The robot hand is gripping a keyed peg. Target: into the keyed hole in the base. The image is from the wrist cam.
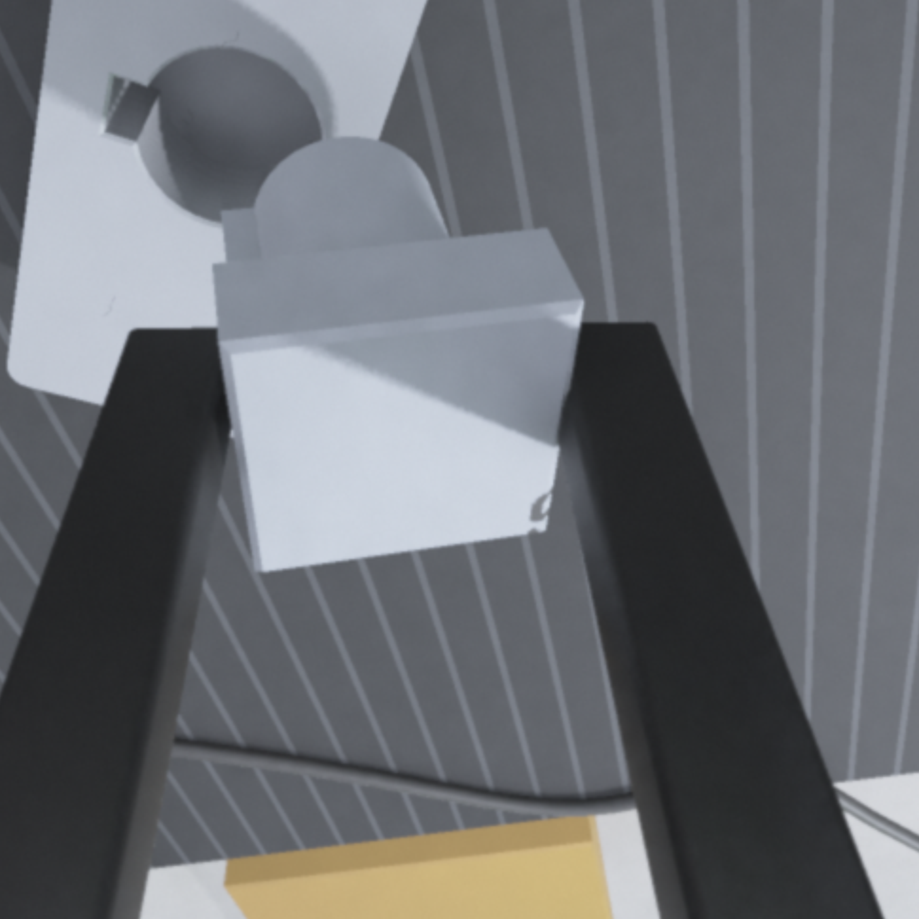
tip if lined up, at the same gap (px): (215, 187)
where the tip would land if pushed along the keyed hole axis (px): (347, 172)
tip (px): (344, 219)
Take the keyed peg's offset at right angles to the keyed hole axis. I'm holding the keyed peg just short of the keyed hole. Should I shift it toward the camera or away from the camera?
I should shift it toward the camera.
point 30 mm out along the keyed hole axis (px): (201, 237)
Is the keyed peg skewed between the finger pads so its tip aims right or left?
left
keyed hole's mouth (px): (229, 143)
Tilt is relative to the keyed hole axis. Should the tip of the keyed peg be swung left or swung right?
It should be swung right.
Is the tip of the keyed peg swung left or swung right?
It's swung left.
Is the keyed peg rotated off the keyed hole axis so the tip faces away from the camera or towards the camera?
towards
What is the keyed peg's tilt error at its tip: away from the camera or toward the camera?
The tip is off by 3° toward the camera.
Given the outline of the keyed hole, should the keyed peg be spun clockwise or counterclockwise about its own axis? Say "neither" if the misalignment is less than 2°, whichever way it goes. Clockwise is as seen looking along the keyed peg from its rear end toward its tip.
clockwise
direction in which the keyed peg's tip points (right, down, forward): [-0.17, -0.68, 0.71]
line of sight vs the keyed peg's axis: 34°
